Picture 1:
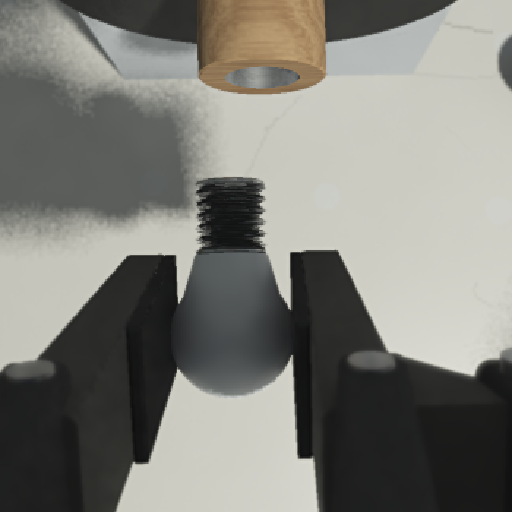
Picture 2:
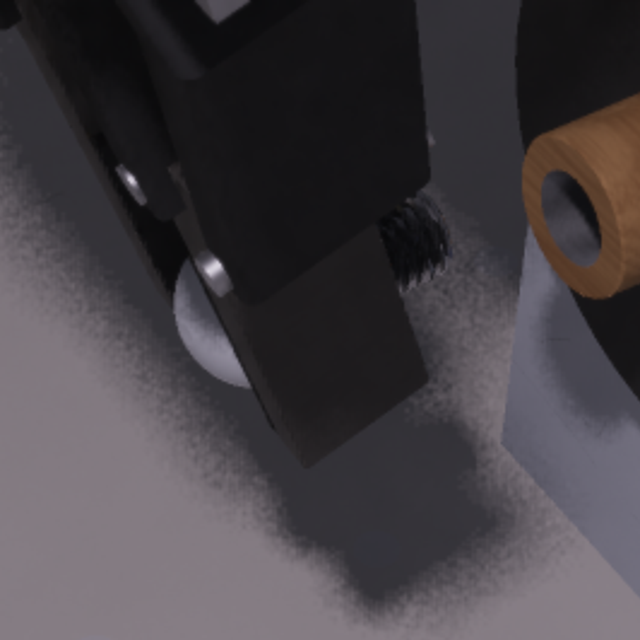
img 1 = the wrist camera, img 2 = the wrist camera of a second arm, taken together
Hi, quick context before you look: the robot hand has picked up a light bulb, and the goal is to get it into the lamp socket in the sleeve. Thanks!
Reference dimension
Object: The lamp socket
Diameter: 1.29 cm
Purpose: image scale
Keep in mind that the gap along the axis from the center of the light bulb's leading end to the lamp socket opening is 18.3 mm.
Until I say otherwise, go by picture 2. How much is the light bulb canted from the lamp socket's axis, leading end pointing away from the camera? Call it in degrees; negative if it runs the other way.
0

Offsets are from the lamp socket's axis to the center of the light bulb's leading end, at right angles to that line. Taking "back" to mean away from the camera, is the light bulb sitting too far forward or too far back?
too far back
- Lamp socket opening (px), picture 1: (262, 78)
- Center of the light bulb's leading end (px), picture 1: (230, 182)
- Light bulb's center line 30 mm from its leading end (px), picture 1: (233, 366)
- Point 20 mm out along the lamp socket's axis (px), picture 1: (265, 193)
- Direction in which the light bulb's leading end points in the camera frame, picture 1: [-0.03, -0.99, 0.13]
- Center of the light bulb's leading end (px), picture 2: (427, 230)
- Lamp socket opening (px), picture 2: (570, 218)
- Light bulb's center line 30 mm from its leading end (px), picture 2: (221, 319)
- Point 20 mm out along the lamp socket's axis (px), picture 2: (440, 276)
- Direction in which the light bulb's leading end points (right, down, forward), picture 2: [0.84, -0.43, 0.34]
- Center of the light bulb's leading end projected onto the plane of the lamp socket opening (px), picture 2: (546, 178)
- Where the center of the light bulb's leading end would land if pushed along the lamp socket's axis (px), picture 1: (228, 74)
